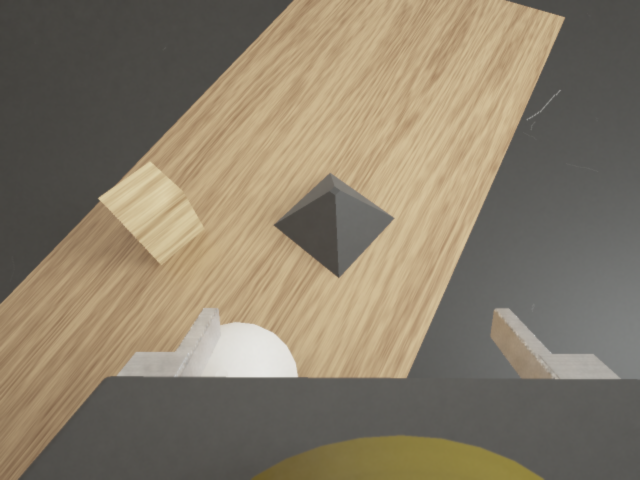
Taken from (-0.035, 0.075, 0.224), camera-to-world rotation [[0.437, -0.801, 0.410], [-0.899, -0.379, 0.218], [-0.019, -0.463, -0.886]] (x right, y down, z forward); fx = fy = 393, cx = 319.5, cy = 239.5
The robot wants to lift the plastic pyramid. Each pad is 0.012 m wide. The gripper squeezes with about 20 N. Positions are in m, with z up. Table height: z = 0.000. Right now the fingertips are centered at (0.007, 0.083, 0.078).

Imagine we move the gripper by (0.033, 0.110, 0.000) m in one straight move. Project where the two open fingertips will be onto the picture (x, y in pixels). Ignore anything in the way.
(63, 161) and (277, 160)

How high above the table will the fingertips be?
0.078 m

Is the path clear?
Yes

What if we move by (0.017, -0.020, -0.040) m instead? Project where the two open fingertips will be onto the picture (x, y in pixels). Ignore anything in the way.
(294, 331) and (511, 331)

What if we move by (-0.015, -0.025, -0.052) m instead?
(274, 404) and (495, 405)

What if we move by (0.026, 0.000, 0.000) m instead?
(254, 266) and (507, 266)
